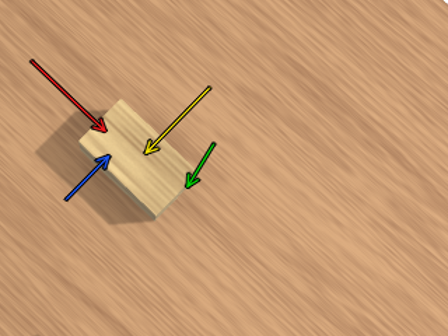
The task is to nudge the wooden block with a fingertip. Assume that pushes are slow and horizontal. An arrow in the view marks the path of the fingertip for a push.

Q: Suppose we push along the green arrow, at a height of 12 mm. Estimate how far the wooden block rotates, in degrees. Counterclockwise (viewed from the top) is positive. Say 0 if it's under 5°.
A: -28
